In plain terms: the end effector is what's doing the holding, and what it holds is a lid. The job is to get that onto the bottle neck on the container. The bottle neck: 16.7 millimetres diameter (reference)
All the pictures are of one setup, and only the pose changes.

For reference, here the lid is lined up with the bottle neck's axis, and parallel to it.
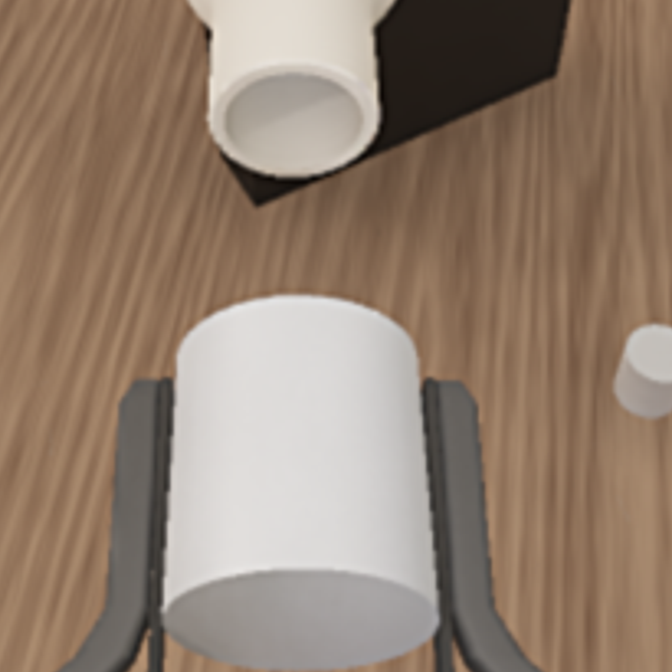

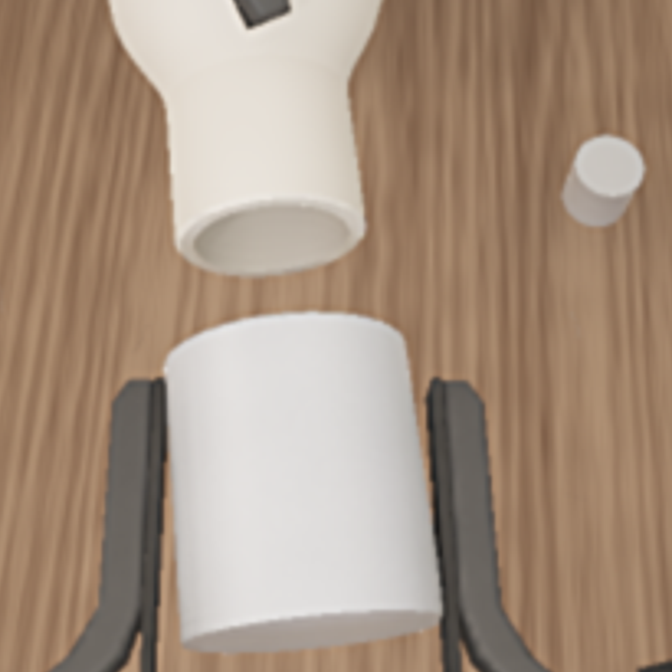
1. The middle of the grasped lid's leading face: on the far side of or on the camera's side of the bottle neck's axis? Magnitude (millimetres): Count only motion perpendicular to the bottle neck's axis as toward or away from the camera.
0.0 mm
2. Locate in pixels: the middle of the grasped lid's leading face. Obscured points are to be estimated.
(284, 355)

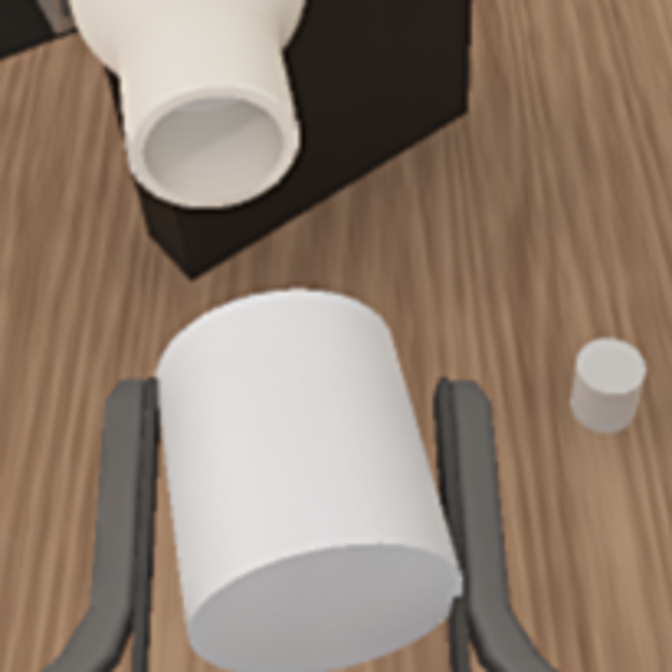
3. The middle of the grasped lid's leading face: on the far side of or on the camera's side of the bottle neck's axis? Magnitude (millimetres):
far side, 1.8 mm
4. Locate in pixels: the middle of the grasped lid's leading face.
(274, 366)

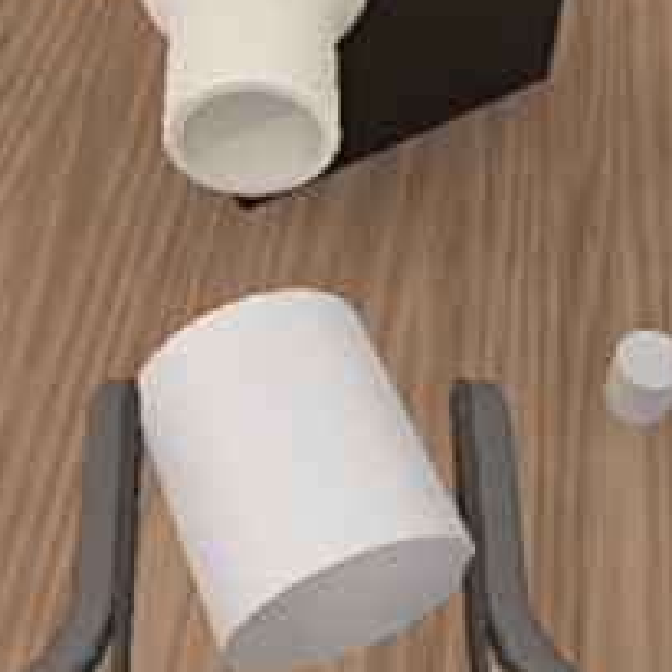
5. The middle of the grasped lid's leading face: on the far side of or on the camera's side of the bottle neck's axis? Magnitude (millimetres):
far side, 1.7 mm
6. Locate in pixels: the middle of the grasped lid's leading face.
(247, 364)

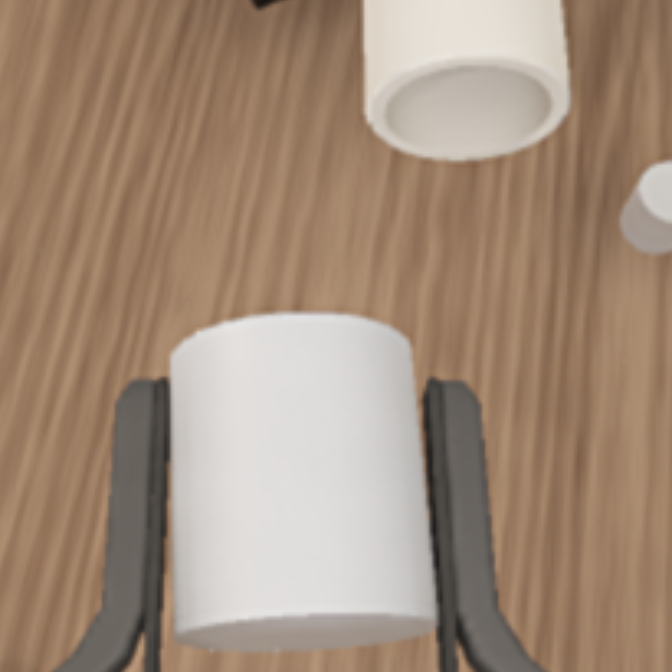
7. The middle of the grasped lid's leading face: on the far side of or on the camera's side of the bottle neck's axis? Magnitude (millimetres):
far side, 9.3 mm
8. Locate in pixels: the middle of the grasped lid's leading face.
(290, 355)

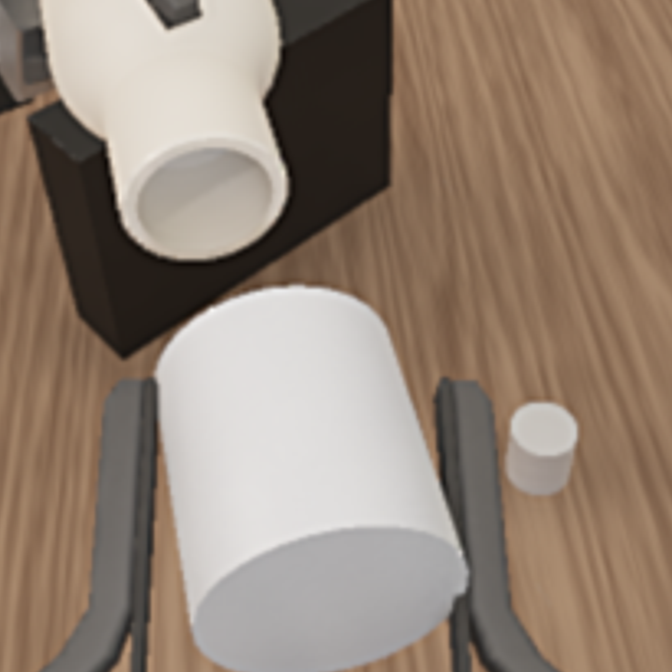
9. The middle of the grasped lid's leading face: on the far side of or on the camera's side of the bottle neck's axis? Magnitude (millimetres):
camera's side, 1.6 mm
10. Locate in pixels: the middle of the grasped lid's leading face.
(273, 368)

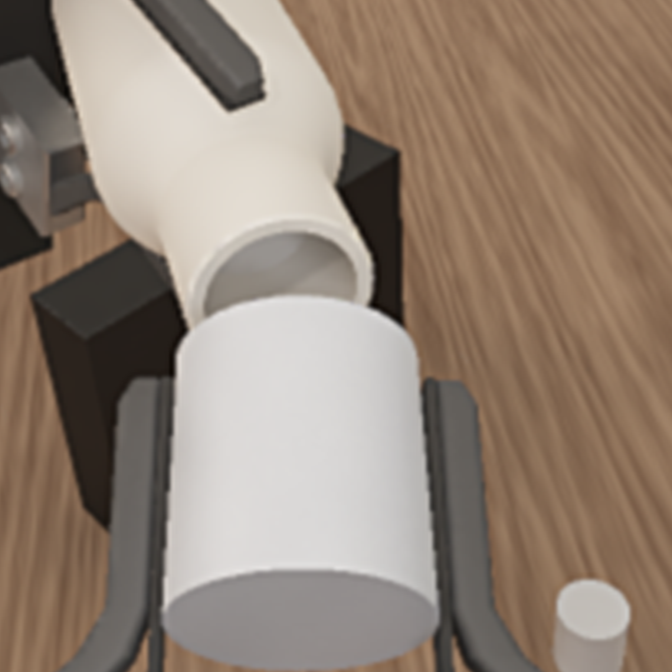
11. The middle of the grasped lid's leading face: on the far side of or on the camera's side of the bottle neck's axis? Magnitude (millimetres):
far side, 3.1 mm
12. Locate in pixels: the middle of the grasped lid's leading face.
(296, 363)

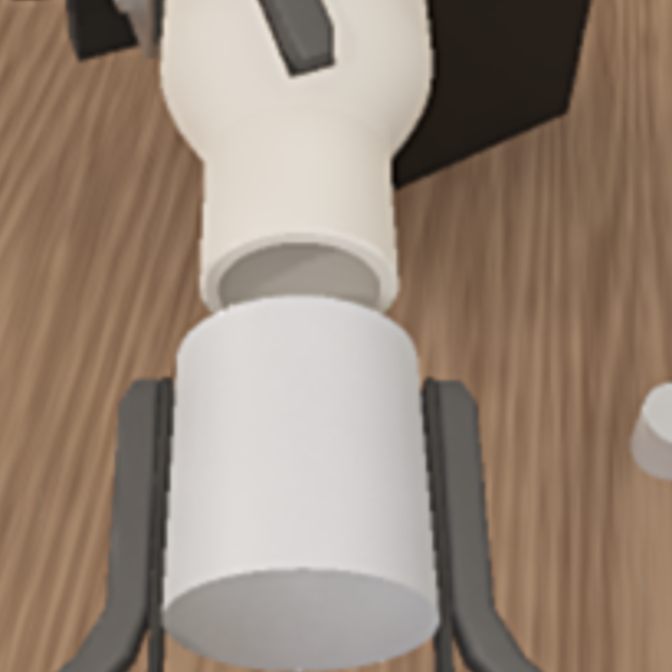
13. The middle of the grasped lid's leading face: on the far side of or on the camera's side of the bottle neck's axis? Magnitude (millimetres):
far side, 3.8 mm
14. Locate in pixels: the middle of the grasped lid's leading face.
(296, 363)
